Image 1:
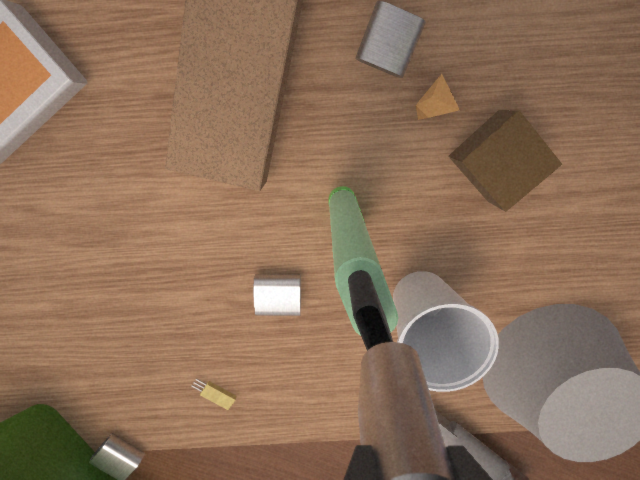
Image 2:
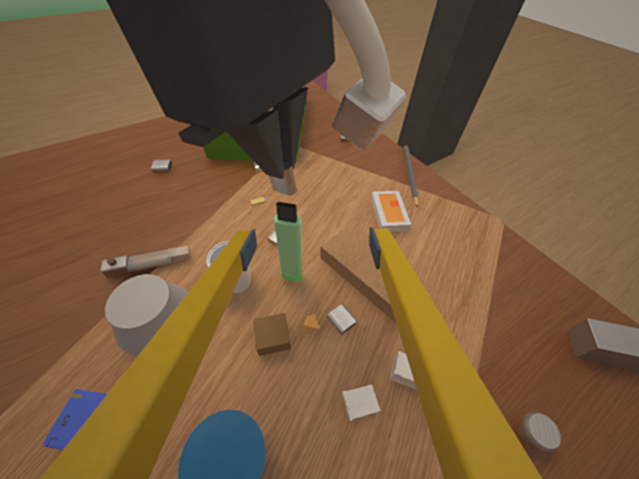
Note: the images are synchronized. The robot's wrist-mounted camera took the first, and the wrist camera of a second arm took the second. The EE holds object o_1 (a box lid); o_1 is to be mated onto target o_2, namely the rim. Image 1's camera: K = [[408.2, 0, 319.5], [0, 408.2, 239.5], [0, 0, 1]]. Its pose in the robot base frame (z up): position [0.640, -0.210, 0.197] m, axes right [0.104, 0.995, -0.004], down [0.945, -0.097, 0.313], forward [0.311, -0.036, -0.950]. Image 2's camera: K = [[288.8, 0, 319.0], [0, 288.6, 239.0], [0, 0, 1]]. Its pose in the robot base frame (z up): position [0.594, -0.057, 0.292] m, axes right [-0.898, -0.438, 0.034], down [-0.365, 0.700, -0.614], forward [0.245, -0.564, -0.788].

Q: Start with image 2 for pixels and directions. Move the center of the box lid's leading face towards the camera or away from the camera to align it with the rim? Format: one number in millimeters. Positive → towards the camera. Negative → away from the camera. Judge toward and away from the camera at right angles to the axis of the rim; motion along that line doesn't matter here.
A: 0.1
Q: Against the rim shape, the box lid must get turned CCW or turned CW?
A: CCW
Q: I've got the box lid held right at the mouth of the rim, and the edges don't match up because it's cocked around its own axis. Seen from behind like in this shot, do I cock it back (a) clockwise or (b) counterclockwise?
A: b
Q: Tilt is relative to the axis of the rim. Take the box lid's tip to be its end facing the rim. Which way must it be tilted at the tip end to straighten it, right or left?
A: left
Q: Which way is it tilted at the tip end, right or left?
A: right
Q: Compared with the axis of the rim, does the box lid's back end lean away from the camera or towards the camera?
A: Away
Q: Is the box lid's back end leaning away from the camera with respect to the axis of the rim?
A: Yes
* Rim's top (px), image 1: [375, 336]
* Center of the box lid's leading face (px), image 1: [387, 386]
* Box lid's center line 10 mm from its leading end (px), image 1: [395, 435]
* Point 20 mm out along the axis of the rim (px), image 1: [389, 396]
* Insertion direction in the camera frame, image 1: [0.00, -0.31, 0.95]
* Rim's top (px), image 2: [286, 205]
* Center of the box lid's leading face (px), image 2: [284, 189]
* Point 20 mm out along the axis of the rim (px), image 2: [284, 187]
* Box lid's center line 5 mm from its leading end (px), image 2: [283, 184]
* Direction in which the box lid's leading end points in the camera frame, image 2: [0.12, 0.68, 0.72]
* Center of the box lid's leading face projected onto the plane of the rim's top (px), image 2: [286, 205]
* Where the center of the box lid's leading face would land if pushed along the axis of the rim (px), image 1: [375, 336]
